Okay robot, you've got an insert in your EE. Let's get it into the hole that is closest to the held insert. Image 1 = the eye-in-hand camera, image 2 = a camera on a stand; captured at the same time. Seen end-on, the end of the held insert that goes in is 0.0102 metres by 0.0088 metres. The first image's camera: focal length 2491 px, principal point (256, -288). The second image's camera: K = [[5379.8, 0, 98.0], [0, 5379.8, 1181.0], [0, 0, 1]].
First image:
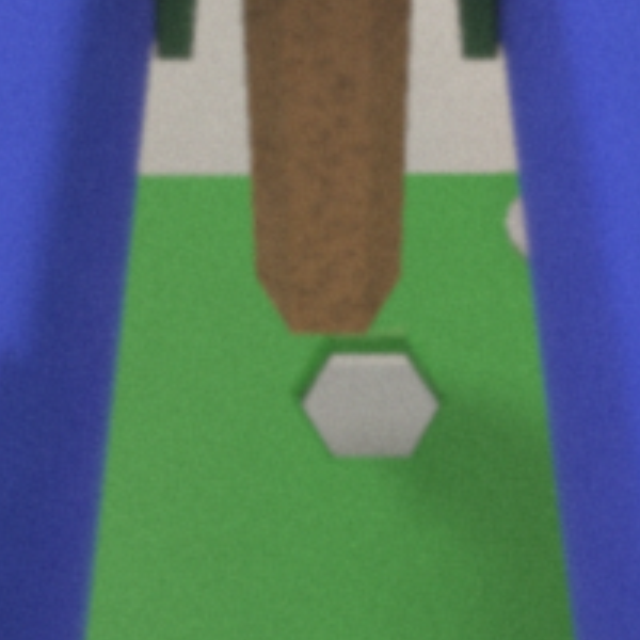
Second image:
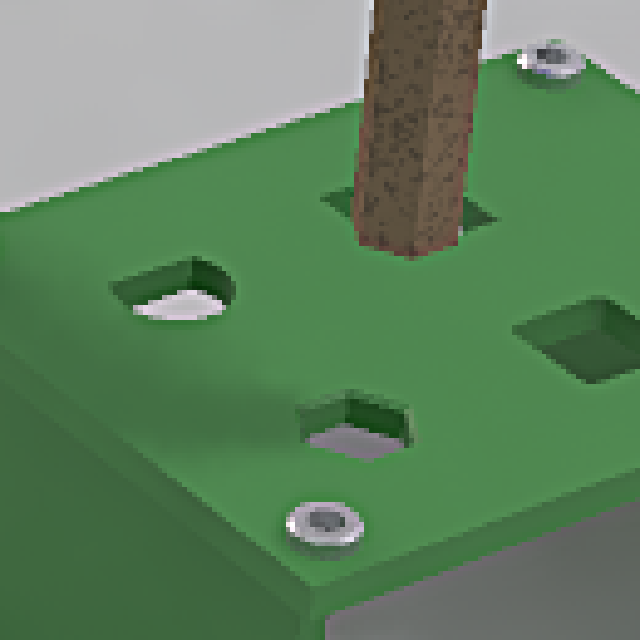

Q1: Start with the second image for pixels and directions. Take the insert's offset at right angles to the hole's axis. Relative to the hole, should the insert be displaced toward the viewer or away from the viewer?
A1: Toward the viewer

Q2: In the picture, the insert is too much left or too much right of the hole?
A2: Too much right
